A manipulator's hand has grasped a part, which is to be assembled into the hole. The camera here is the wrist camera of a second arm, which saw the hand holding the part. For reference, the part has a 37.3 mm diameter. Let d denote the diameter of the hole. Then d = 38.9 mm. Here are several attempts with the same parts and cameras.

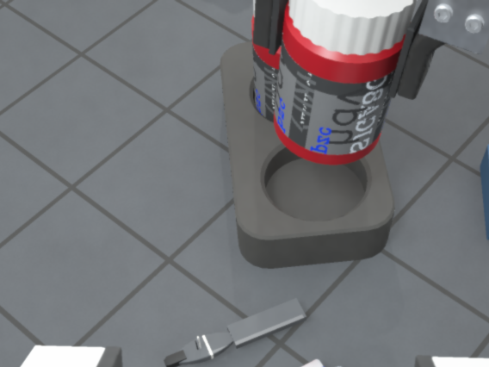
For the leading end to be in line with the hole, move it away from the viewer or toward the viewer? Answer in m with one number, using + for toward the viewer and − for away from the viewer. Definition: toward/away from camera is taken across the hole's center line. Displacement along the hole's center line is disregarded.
0.0022
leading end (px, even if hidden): [326, 127]
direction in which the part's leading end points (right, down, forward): [-0.07, 0.49, 0.87]

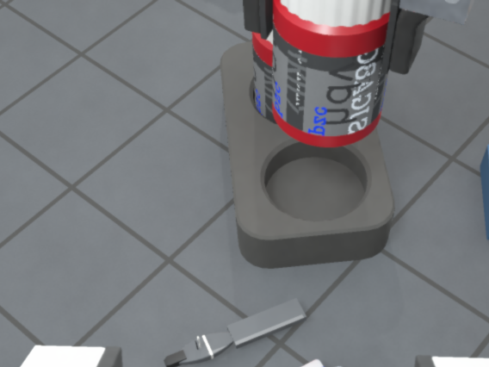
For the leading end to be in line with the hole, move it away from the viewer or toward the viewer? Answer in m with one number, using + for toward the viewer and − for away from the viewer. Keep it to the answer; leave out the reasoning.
0.0059
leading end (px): [326, 112]
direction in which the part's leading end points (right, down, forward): [0.00, 0.54, 0.84]

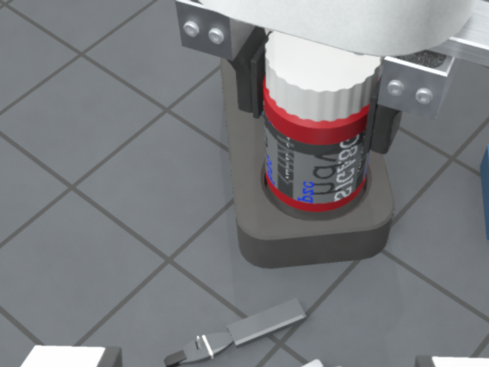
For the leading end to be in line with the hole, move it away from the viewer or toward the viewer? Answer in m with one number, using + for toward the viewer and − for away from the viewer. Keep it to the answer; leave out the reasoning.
0.0004
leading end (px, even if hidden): [315, 175]
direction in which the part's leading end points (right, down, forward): [0.02, 0.48, 0.88]

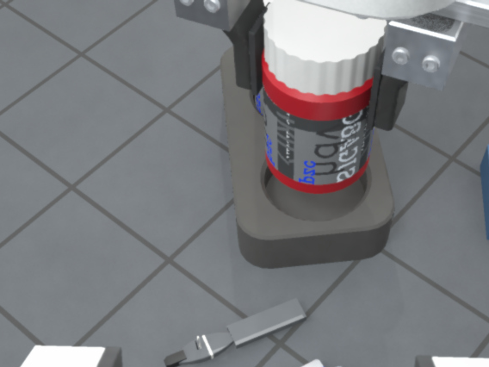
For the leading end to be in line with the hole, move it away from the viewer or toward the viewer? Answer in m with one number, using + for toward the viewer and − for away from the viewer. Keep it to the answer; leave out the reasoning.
-0.0002
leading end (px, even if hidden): [317, 156]
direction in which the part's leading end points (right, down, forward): [0.02, 0.49, 0.87]

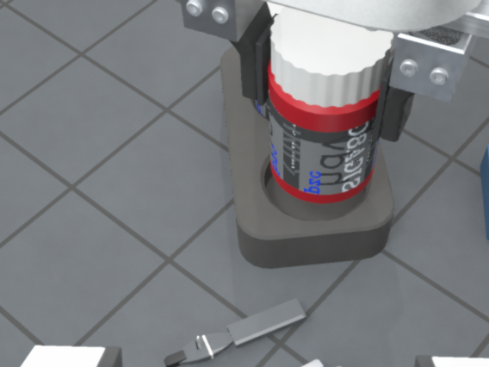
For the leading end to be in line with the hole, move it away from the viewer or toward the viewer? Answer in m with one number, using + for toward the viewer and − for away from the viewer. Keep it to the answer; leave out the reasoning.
-0.0025
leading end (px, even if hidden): [321, 165]
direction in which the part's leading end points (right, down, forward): [0.02, 0.49, 0.87]

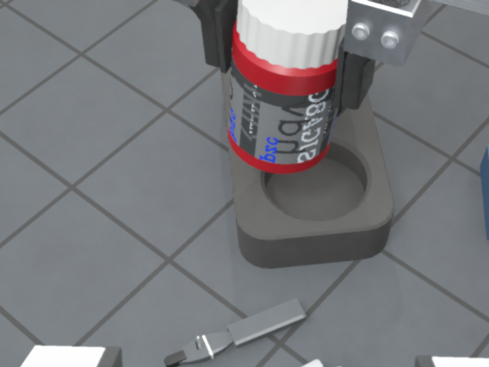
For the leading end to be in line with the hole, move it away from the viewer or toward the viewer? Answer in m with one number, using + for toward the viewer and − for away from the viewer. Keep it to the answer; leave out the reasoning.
0.0060
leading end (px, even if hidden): [278, 138]
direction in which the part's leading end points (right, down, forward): [-0.09, 0.52, 0.85]

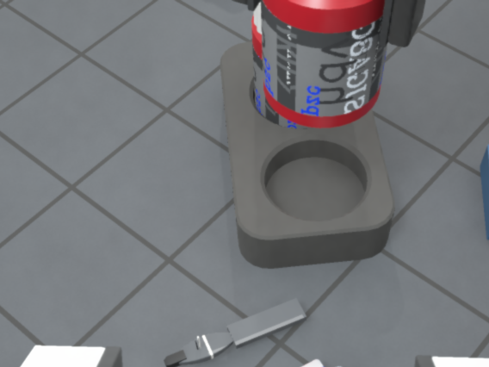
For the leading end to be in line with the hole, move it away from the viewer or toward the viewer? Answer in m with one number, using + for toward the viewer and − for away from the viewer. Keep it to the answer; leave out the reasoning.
0.0000
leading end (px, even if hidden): [321, 89]
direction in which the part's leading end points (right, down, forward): [0.02, 0.49, 0.87]
